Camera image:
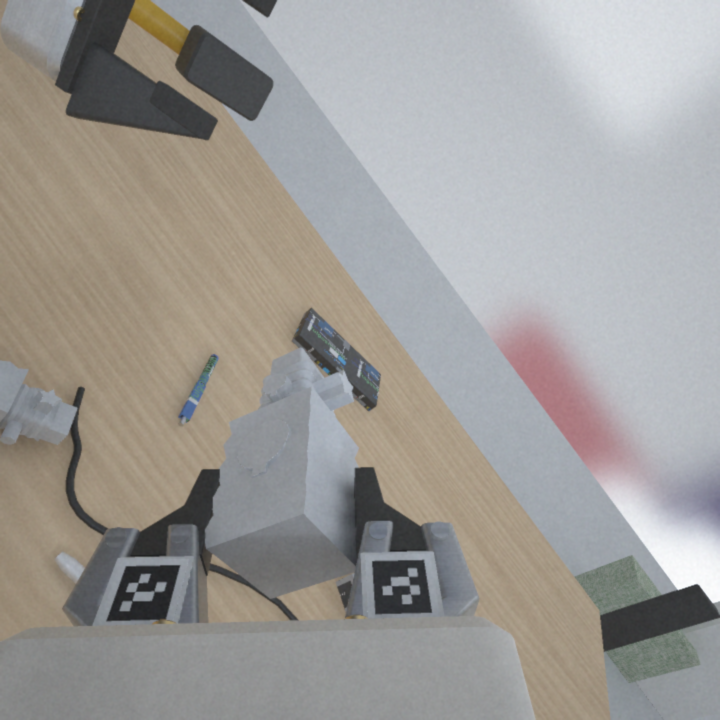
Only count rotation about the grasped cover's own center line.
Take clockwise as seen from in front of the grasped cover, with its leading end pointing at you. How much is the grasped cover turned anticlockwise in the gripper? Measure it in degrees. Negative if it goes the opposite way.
-29
